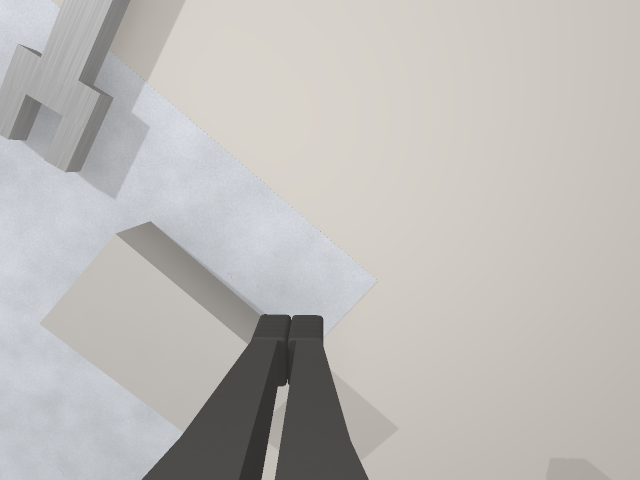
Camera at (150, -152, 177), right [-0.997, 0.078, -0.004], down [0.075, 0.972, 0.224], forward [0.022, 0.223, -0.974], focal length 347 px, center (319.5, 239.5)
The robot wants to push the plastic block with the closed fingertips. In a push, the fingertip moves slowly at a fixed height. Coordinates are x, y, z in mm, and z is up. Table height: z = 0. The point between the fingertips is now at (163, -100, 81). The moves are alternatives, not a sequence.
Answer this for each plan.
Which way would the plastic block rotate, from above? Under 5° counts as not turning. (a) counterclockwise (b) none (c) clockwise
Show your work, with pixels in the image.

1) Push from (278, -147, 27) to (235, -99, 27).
Center of mass: (185, 339)
Path: (25, 195) to (145, 292)
Looking along the push, its line passes 14 mm left of the center of mass.
Pushing on the left turns it clockwise.
Answer: c

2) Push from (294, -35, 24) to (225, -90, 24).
Center of mass: (185, 339)
Path: (59, 414) to (173, 306)
Looking along the push, its line passes 16 mm left of the center of mass.
Pushing on the left turns it clockwise.
Answer: c
